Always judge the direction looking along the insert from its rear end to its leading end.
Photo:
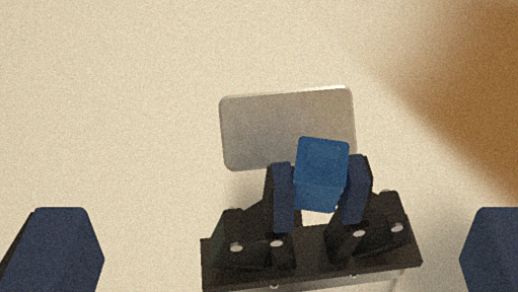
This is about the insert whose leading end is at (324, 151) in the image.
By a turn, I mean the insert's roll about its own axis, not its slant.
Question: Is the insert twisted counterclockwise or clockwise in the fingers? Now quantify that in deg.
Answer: Counterclockwise, 16°
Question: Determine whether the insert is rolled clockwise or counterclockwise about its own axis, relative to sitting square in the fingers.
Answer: Counterclockwise
